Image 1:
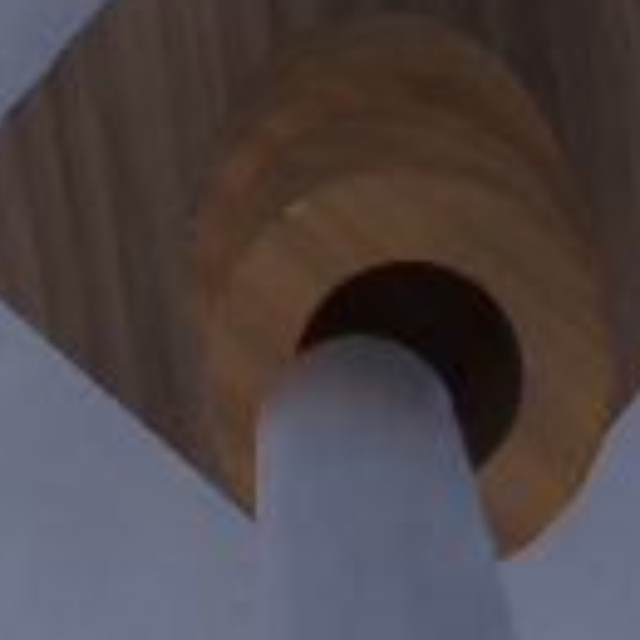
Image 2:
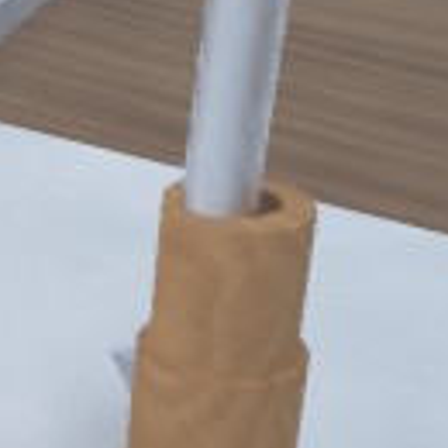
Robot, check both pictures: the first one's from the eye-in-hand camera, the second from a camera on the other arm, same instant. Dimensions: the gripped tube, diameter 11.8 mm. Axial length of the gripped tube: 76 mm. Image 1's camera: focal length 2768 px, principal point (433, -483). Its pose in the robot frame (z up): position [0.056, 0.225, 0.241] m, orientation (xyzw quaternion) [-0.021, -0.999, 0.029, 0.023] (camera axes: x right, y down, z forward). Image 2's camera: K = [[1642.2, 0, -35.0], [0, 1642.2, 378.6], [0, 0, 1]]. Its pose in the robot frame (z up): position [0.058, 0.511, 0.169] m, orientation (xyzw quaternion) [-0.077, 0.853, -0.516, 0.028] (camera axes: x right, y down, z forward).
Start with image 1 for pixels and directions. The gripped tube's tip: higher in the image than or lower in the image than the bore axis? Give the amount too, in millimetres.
lower, 3 mm

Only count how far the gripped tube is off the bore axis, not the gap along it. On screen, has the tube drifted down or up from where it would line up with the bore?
Down

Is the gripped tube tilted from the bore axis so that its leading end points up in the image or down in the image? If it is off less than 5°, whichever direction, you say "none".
none

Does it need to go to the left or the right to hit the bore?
right

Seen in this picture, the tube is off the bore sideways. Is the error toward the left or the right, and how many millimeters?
Toward the left, 3 mm
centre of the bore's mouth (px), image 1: (408, 377)
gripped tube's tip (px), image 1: (356, 437)
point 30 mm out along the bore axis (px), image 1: (430, 534)
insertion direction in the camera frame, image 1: [-0.04, 0.06, 1.00]
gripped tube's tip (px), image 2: (218, 203)
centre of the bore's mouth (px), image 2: (239, 200)
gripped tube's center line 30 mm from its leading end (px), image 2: (245, 13)
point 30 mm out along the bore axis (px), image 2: (261, 10)
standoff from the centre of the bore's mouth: 0 mm
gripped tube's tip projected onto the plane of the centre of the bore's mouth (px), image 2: (218, 205)
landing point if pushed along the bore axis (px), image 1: (356, 435)
